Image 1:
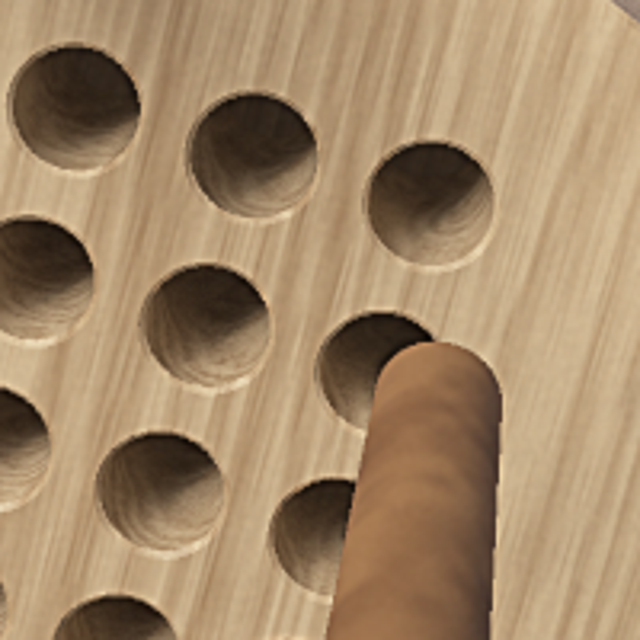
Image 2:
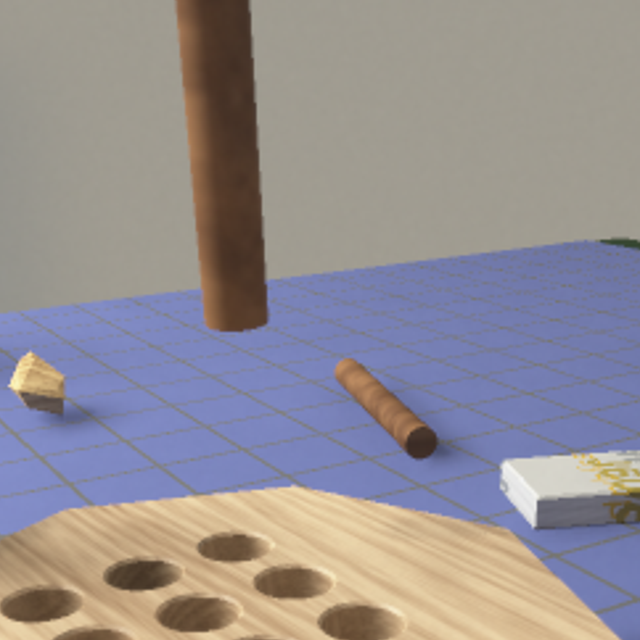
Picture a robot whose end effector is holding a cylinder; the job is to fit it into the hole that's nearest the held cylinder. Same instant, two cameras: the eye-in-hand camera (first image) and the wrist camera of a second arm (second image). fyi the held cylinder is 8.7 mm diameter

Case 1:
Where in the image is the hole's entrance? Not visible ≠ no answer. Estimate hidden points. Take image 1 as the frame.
[431, 206]
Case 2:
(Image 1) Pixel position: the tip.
[438, 402]
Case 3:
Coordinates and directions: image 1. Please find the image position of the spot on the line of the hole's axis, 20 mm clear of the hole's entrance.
[434, 290]
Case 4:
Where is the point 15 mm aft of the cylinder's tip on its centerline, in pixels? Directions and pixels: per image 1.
[423, 516]
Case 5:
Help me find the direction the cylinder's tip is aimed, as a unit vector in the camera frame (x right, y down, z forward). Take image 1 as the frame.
[0.08, -0.16, 0.98]
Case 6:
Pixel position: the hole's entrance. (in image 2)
[235, 546]
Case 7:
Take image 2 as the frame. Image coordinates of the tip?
[236, 321]
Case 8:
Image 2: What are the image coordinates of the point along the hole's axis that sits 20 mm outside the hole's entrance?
[228, 418]
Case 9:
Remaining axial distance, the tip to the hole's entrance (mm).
33.9 mm
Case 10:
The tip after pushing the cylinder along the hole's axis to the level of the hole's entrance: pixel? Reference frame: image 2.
[248, 549]
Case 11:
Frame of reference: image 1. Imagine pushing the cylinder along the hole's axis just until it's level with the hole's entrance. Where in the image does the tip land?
[432, 235]
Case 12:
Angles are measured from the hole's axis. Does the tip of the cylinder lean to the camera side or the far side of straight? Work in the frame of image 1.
It leans to the camera side, by 2°.
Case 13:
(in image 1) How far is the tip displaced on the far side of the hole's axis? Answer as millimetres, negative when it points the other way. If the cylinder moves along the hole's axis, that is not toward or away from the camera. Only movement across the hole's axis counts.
2.6
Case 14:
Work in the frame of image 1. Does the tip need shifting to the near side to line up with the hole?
Yes
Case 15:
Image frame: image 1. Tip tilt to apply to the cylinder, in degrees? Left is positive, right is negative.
+4°
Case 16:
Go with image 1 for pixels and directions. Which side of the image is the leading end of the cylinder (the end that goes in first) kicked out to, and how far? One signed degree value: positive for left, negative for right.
-4°
